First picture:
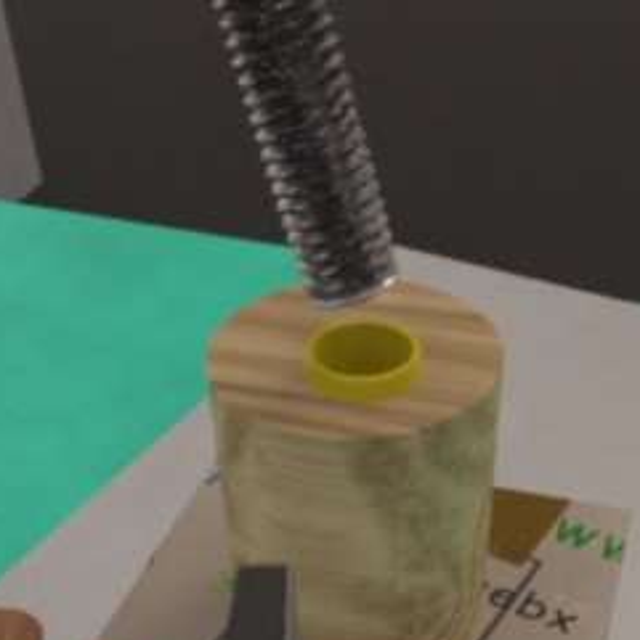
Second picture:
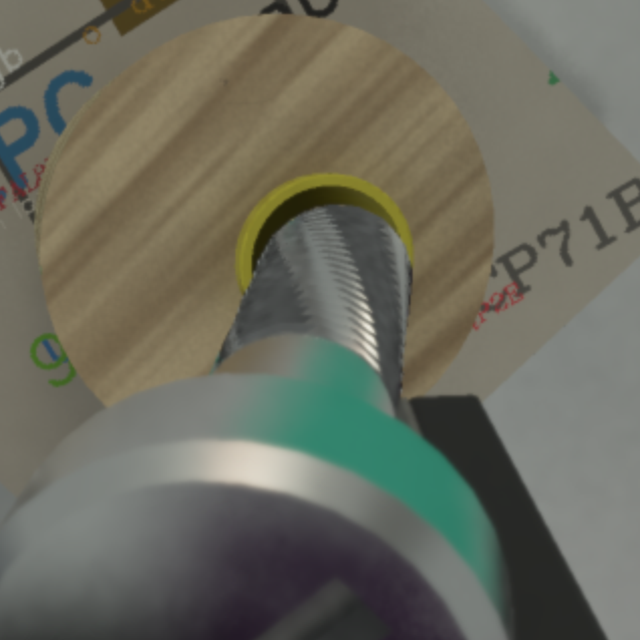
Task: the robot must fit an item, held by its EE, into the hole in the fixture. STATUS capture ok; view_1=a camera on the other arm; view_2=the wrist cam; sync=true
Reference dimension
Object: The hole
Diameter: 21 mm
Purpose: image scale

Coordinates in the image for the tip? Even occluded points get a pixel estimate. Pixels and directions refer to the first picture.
(354,287)
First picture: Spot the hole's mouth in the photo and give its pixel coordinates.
(363,348)
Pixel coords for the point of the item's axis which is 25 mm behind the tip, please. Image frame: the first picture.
(317,162)
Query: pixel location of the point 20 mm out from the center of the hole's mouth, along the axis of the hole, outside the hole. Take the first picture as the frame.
(361,259)
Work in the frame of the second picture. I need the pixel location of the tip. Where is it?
(334,275)
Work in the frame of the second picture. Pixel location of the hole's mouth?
(326,261)
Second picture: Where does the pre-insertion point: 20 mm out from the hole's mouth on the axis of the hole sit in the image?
(355,271)
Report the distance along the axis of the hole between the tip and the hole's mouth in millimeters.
13.5 mm
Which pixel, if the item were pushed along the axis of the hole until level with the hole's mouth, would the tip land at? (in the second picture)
(316,268)
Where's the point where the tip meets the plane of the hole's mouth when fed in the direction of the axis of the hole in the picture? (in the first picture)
(355,347)
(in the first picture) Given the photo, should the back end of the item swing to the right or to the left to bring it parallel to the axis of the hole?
Right
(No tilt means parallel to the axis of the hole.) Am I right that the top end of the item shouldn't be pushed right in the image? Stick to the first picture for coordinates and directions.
No
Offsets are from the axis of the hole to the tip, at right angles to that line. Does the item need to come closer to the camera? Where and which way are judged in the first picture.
Yes.
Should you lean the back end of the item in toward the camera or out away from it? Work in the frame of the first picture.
toward
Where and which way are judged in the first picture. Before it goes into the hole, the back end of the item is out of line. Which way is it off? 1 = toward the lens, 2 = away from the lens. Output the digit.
2
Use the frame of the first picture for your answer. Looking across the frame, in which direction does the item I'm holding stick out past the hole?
To the left.
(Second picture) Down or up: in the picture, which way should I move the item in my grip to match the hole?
up
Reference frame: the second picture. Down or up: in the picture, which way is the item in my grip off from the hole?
down
